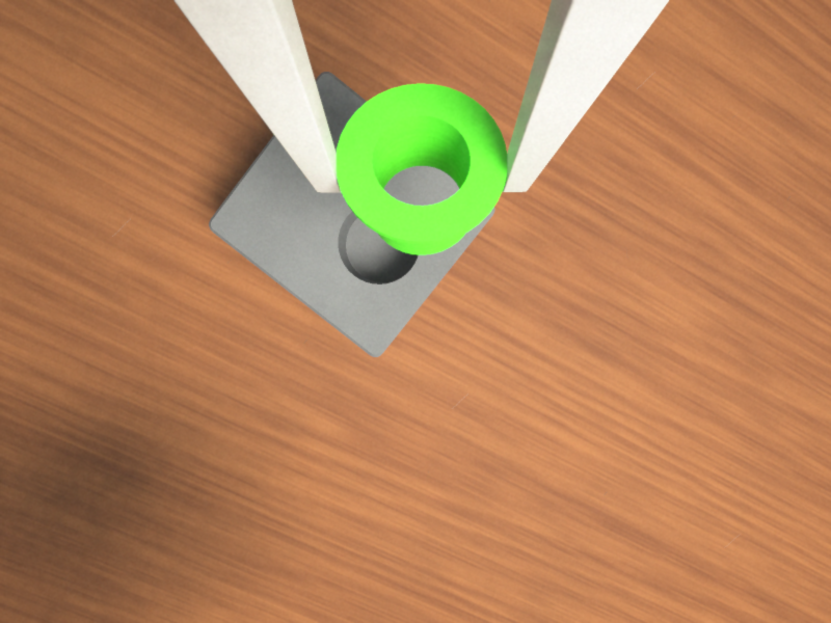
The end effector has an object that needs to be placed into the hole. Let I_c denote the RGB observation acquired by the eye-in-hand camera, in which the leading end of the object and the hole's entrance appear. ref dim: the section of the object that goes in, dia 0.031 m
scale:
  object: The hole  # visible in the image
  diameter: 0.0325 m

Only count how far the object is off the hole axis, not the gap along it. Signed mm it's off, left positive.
-16.6 mm

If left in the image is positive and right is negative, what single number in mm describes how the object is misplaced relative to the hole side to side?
-16.6 mm

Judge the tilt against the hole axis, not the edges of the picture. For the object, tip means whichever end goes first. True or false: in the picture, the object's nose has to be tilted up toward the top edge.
True

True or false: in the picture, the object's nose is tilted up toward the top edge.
False

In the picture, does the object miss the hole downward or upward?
It misses upward in the picture.

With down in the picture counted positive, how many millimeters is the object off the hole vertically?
-8.9 mm
